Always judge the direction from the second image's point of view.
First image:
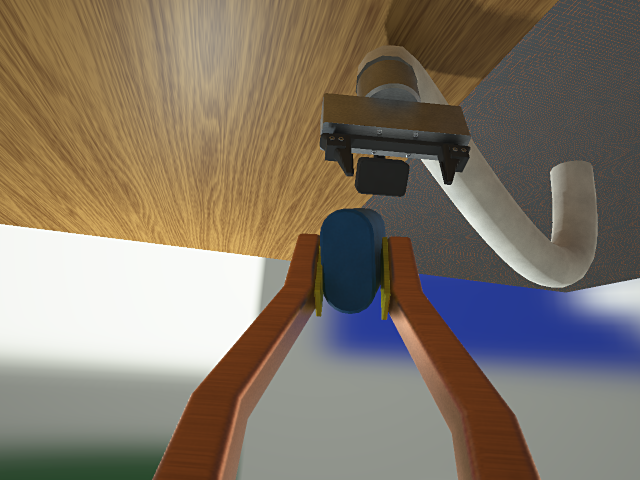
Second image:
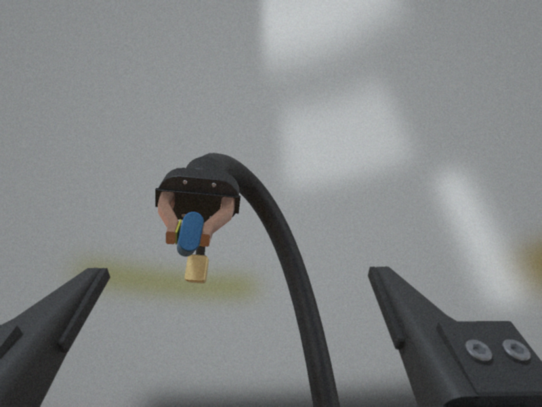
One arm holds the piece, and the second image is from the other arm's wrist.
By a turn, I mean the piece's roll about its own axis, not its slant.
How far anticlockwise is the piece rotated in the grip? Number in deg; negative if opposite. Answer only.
-5
